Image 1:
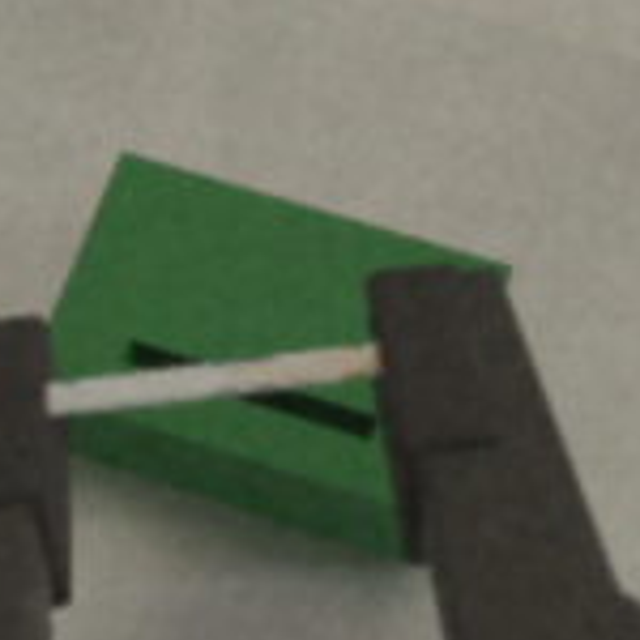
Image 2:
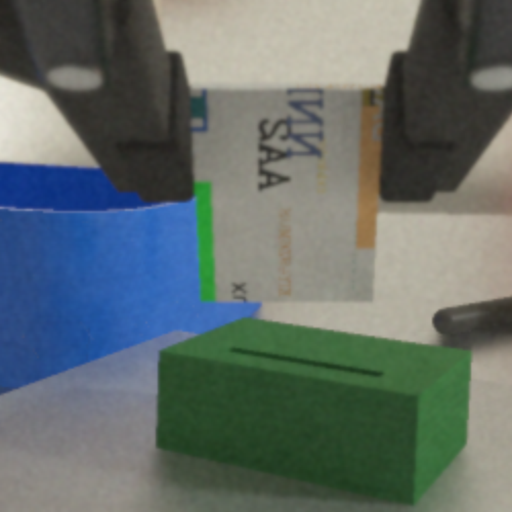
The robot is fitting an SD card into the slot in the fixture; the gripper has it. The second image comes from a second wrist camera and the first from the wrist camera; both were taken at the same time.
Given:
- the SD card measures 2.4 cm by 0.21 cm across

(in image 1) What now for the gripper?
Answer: Tilt the SD card's upper end 23° away from the camera, pivoting on its lower end. Turn it 26° clockwise, as seen from its upper end. Move the SD card 2.4 mm right and 3.5 mm away from the camera. Then slide it straight in.
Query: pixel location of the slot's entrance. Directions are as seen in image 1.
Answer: (248, 388)
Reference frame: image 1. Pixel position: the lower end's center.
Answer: (221, 383)
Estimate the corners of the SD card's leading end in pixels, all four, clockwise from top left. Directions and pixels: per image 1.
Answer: (84, 388), (356, 354), (359, 378), (87, 412)
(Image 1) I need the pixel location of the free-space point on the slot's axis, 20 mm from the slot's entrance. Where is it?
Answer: (244, 294)
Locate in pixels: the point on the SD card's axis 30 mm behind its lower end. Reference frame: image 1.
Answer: (213, 379)
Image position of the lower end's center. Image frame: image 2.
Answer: (286, 298)
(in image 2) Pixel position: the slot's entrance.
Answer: (302, 361)
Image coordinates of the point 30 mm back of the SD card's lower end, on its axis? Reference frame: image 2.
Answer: (286, 100)
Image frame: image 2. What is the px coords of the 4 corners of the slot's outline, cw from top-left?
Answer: (223, 350), (232, 347), (385, 372), (379, 377)
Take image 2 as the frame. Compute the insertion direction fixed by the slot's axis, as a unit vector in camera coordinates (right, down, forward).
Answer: [-0.04, 1.00, 0.06]
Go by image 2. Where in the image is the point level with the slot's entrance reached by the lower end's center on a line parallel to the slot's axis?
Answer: (283, 367)
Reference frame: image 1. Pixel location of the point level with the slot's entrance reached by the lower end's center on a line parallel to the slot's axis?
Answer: (224, 425)
